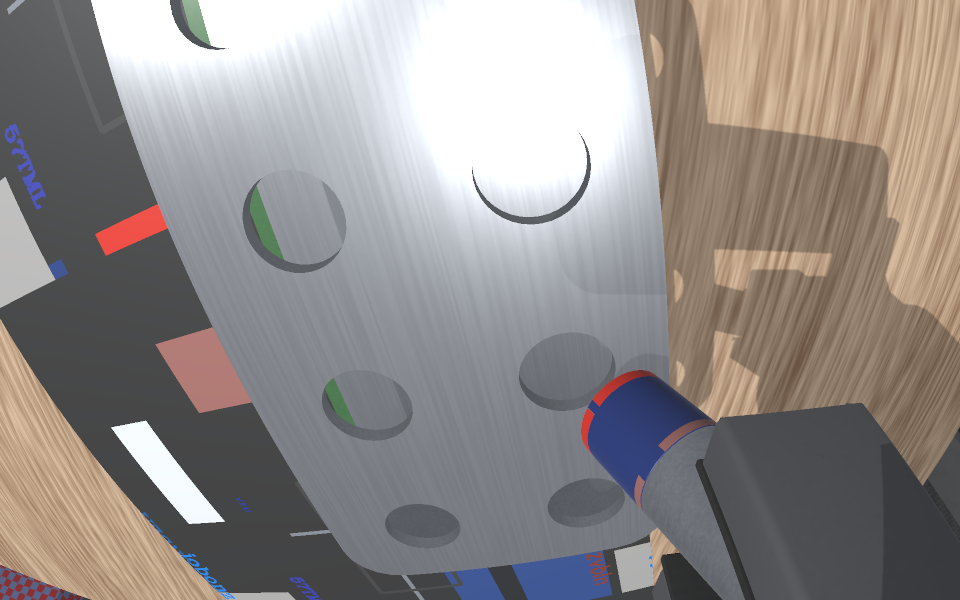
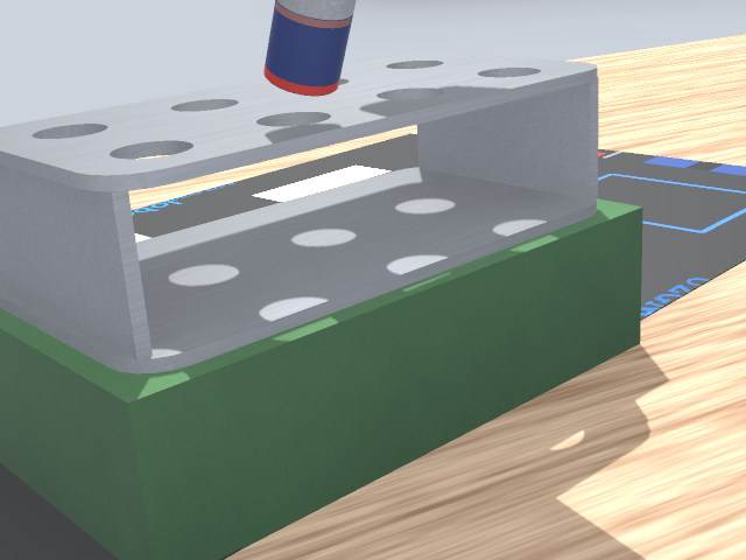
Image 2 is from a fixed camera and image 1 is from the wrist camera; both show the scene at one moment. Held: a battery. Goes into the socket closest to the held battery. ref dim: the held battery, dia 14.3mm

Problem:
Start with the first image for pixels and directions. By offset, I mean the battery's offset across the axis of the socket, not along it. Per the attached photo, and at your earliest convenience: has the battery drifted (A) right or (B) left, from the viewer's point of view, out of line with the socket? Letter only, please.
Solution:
A
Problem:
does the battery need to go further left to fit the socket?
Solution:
yes
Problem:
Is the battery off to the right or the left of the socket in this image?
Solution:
The right
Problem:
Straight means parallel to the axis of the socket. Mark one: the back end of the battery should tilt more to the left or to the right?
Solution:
left
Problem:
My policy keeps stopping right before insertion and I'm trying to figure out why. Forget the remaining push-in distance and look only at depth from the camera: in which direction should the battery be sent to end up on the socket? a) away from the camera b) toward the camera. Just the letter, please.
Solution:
b
